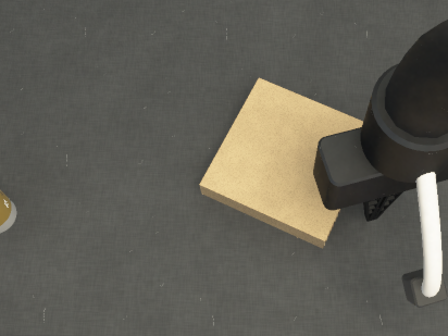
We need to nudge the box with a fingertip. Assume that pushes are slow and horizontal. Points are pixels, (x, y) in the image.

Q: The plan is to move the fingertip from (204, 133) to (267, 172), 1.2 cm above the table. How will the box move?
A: It slides, and turns counterclockwise by about 15° (seen from above).
